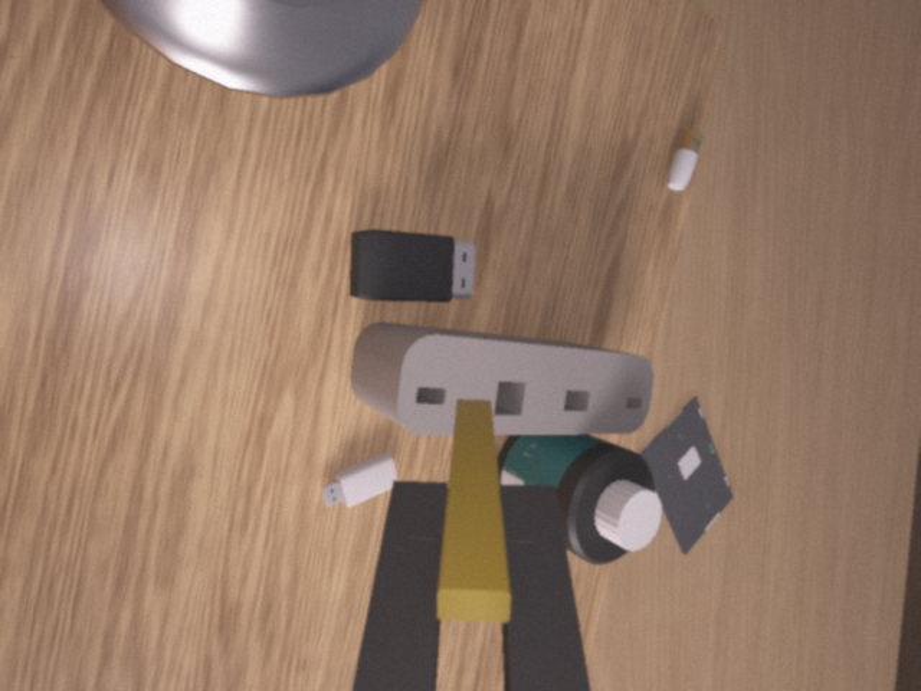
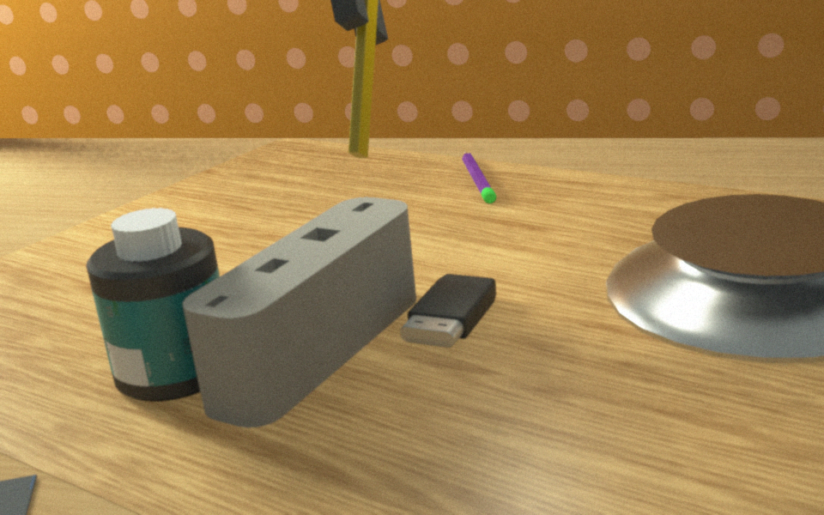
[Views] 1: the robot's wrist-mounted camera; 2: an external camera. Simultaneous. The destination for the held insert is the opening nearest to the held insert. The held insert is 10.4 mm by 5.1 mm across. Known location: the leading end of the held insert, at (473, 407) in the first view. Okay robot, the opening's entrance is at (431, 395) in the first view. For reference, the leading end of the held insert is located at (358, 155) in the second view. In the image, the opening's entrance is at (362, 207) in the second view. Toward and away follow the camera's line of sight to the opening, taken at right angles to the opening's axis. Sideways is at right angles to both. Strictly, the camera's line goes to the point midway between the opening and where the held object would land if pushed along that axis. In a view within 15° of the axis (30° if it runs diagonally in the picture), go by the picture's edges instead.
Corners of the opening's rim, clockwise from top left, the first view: (417, 387), (446, 388), (444, 404), (415, 403)
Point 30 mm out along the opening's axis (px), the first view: (479, 417)
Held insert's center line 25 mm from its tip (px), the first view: (473, 438)
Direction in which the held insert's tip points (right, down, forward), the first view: [0.02, -0.21, 0.98]
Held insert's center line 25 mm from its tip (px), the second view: (361, 98)
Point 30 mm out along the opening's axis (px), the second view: (355, 141)
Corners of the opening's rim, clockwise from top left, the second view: (350, 210), (364, 202), (374, 203), (361, 212)
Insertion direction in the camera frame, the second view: [0.09, 0.92, 0.39]
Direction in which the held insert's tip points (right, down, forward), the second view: [-0.06, 0.99, -0.14]
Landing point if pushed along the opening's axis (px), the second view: (364, 208)
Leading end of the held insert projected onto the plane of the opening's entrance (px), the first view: (435, 391)
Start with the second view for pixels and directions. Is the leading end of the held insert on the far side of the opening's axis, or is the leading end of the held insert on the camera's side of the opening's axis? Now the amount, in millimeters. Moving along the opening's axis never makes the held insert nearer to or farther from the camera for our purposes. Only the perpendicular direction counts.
2.0 mm to the camera's side
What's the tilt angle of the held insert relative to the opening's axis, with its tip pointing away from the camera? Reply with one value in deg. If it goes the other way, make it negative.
-31
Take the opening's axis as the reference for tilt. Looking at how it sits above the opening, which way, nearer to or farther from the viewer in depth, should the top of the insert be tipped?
Toward the viewer
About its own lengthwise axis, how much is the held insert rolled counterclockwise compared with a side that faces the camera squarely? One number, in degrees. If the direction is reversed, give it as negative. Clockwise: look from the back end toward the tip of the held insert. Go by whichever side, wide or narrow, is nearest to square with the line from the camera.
-26
